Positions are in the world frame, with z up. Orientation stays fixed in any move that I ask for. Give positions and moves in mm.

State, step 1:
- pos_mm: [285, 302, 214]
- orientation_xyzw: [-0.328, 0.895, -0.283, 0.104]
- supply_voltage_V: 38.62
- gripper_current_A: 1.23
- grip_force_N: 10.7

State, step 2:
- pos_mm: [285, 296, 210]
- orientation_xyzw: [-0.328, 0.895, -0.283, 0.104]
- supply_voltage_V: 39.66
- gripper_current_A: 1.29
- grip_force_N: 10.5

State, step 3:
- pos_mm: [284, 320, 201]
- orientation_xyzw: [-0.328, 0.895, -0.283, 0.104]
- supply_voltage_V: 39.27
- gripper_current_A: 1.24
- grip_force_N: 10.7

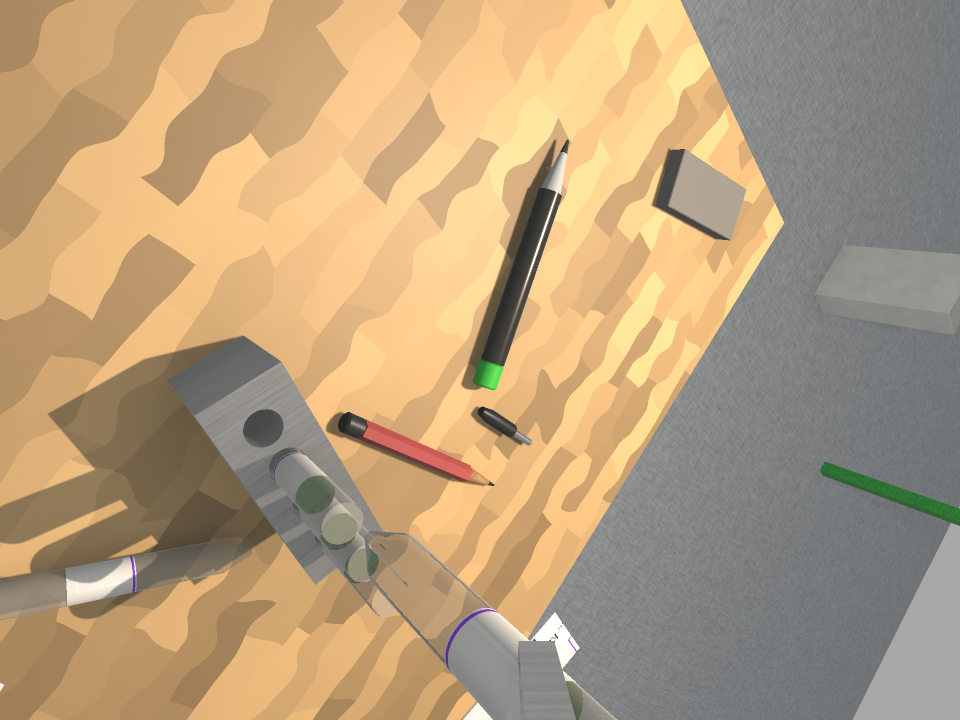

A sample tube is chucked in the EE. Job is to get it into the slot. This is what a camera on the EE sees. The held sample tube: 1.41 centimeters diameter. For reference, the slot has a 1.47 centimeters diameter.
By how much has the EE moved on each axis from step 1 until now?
[-1, 18, -13]
